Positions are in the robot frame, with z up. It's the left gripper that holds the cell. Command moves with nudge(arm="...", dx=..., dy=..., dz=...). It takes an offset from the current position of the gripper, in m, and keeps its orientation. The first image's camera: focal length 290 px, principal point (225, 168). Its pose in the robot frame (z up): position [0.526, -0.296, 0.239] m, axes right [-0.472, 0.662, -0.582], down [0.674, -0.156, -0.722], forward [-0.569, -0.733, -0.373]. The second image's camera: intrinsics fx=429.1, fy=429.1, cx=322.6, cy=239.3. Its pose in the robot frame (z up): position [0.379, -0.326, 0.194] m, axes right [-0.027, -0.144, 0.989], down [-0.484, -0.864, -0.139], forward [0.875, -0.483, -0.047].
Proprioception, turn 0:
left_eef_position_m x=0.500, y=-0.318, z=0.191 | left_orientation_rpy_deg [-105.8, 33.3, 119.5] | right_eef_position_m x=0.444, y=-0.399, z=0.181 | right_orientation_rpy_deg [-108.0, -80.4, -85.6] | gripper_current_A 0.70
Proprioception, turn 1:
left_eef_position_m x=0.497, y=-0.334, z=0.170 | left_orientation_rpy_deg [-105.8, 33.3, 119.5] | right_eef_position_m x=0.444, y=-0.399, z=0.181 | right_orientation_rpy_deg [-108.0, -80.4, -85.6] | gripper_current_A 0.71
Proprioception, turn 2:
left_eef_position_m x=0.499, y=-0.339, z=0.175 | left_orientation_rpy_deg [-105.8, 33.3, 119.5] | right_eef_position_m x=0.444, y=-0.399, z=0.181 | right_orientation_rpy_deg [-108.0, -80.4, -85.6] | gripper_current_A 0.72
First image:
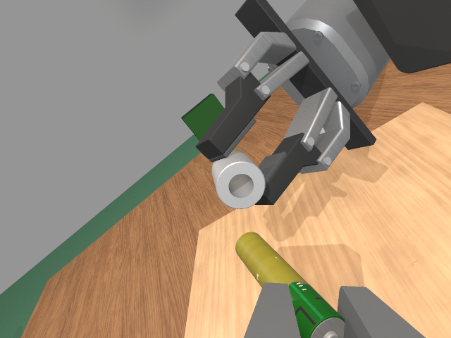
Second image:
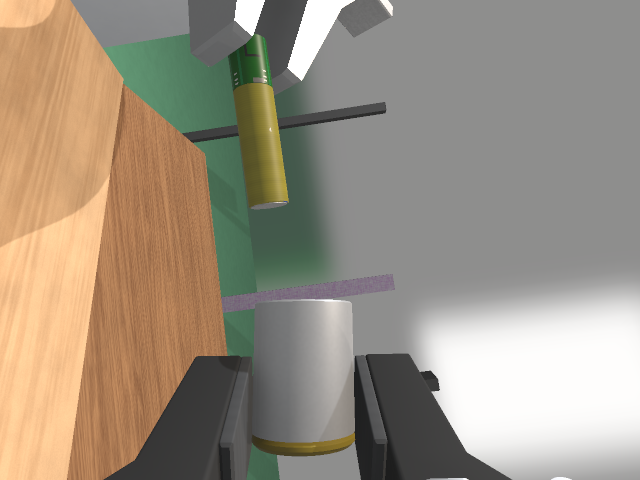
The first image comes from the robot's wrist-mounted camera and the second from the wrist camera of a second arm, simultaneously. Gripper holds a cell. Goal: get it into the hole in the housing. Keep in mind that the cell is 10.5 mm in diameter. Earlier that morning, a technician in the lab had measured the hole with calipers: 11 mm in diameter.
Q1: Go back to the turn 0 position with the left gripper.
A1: nudge(arm="left", dx=0.001, dy=0.021, dz=0.016)
